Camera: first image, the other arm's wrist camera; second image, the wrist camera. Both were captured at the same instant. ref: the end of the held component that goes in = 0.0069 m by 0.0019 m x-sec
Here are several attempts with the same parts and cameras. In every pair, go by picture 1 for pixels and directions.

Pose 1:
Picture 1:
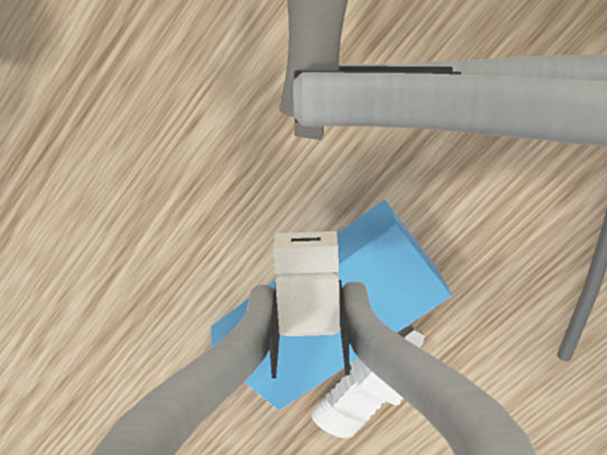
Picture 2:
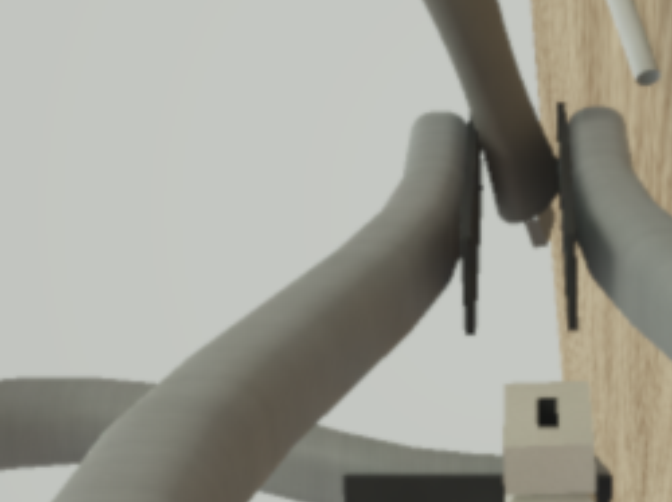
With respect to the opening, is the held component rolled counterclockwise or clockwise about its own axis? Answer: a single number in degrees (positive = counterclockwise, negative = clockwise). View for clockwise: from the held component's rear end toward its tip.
-11
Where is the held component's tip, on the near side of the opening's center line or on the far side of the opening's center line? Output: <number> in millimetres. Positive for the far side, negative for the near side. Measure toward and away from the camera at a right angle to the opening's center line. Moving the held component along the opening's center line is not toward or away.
0
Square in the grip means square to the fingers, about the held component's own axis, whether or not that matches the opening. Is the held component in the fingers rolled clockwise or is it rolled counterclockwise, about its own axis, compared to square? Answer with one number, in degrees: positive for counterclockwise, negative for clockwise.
-10
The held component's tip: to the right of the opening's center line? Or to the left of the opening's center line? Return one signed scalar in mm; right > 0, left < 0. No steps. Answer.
2
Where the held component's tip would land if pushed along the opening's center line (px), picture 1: (313,238)

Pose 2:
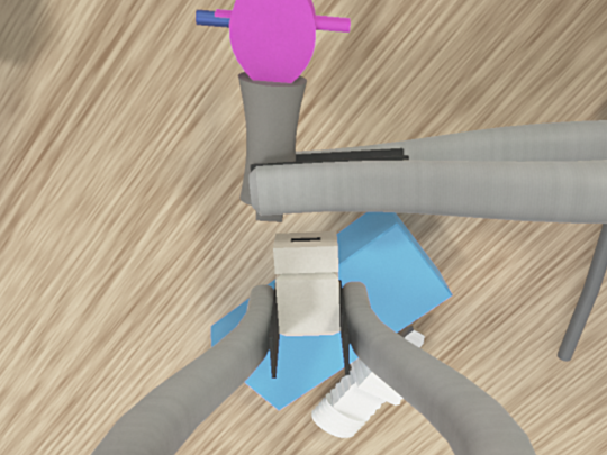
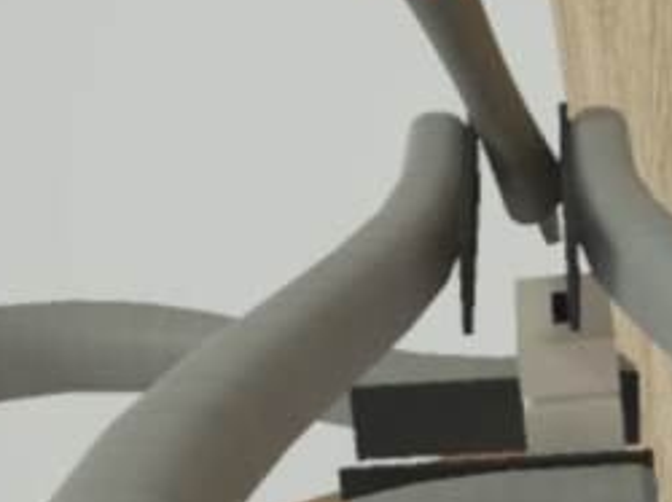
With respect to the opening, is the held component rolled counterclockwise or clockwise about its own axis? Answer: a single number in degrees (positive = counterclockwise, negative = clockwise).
0
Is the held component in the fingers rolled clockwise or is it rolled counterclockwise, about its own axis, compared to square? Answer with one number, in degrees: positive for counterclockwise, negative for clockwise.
1
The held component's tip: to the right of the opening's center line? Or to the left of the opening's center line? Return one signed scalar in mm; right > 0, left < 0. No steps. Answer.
-9
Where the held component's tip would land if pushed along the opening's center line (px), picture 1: (271,241)
